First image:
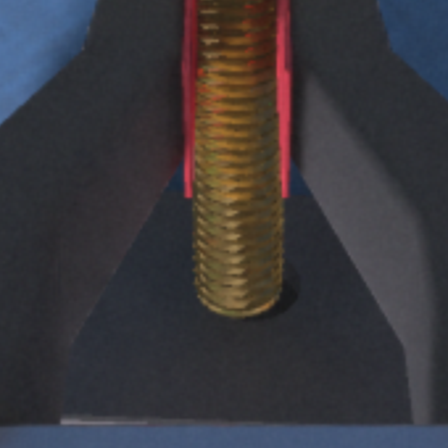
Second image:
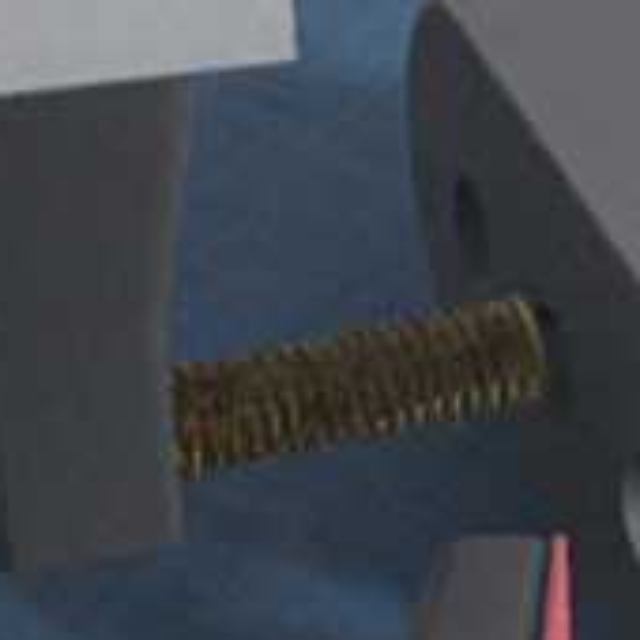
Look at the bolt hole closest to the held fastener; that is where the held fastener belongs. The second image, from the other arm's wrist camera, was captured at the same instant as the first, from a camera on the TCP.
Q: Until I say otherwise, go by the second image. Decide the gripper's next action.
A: Move the held fastener 2 mm down in the image and 3 mm farther from the camera. Then slide it straight in.
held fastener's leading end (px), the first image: [238, 287]
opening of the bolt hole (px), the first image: [252, 283]
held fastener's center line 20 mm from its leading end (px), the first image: [237, 146]
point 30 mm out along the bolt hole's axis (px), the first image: [253, 75]
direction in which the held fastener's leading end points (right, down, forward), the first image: [0.00, 0.86, 0.51]
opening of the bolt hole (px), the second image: [552, 365]
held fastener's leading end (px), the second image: [529, 349]
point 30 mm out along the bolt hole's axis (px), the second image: [207, 430]
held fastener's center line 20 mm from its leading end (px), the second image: [298, 398]
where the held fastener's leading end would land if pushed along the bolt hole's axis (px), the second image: [558, 344]
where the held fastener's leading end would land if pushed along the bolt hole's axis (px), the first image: [238, 304]
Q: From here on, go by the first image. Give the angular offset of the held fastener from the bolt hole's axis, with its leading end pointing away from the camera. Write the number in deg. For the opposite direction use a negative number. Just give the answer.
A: -2
